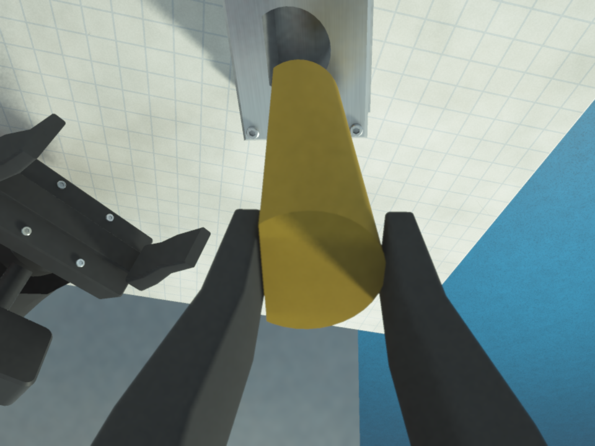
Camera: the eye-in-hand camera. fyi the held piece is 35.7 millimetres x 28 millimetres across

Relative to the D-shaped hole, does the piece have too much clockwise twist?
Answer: Yes.

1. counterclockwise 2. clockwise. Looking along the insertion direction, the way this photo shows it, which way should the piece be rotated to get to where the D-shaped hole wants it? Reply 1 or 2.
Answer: 1

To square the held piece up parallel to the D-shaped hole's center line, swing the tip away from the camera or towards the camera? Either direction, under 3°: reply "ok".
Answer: Towards

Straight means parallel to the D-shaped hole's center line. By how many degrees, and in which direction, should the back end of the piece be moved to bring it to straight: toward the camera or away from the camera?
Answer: 4°, away from the camera

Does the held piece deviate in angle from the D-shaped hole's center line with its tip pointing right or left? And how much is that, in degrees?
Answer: 5° left

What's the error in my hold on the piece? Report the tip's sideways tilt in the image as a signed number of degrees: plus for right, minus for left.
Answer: -5°

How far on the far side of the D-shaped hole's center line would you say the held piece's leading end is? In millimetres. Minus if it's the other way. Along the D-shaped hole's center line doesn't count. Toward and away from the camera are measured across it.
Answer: 15.1

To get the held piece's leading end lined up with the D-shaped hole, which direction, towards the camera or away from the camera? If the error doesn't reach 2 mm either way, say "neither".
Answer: Towards
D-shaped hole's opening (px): (289, 51)
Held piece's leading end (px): (298, 101)
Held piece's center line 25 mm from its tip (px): (299, 124)
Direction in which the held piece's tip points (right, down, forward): [-0.02, -0.58, 0.82]
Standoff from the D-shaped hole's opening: 14.0 mm
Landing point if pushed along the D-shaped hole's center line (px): (301, 89)
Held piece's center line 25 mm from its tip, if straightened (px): (293, 127)
